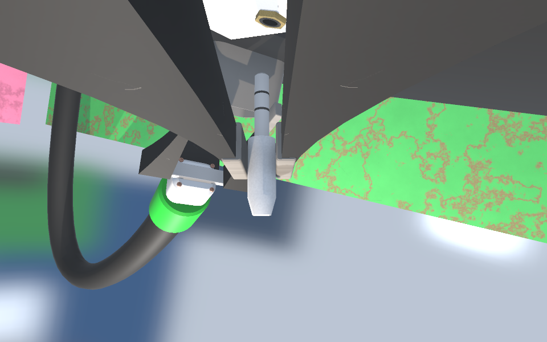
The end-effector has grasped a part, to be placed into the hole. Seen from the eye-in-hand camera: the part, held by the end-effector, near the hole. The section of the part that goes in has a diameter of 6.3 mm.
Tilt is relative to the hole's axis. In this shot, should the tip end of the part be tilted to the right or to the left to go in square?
It should be tilted to the right.
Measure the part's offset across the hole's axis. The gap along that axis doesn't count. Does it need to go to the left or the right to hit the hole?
left
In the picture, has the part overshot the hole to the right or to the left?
It has overshot to the right.
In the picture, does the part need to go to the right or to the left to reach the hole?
It needs to go to the left.
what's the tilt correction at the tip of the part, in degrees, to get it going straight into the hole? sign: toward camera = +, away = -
+18°
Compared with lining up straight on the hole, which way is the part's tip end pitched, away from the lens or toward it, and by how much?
Away from the lens, 18°
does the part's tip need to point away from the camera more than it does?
no
